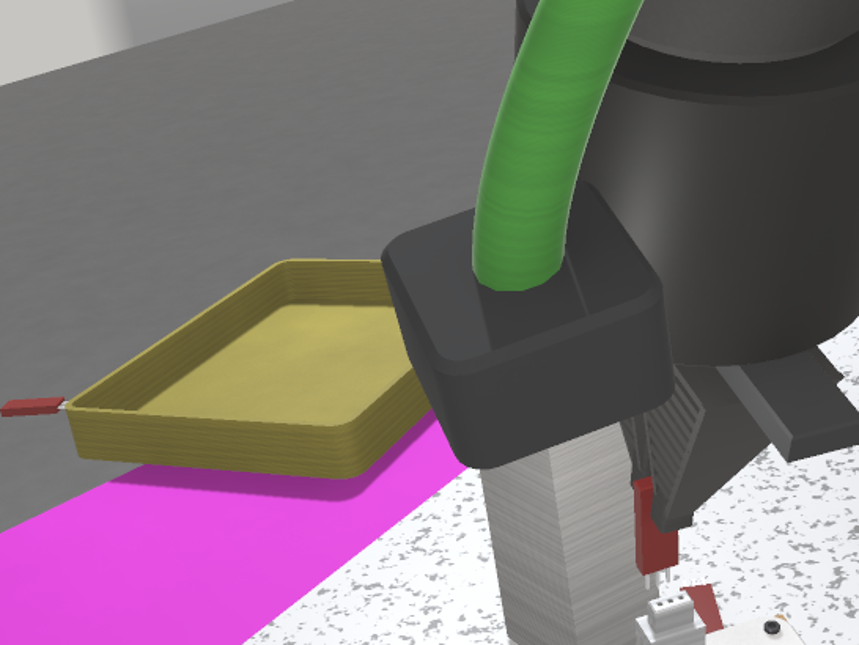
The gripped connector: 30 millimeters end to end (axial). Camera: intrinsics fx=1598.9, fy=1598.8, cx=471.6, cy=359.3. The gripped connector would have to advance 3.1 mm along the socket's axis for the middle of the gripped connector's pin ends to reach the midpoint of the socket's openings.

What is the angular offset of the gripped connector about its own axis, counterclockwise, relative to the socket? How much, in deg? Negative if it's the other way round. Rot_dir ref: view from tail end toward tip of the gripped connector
1
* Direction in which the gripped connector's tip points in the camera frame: [0.08, 0.81, 0.58]
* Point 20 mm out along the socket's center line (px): [670, 532]
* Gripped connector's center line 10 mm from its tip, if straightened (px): [657, 551]
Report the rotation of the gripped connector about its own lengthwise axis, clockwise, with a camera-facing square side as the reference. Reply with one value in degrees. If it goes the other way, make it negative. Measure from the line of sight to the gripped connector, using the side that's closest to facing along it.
-24
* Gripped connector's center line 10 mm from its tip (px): [657, 551]
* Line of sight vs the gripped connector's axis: 46°
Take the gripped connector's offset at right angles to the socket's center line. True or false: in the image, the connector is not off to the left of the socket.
False
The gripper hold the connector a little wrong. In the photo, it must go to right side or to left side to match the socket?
Right side
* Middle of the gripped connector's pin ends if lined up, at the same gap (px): [670, 590]
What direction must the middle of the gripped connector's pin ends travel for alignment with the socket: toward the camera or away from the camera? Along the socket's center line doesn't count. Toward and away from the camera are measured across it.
Toward
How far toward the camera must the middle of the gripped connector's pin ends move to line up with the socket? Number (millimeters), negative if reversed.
1.7
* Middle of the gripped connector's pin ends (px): [657, 584]
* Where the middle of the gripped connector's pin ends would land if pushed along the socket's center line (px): [657, 595]
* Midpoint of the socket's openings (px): [670, 600]
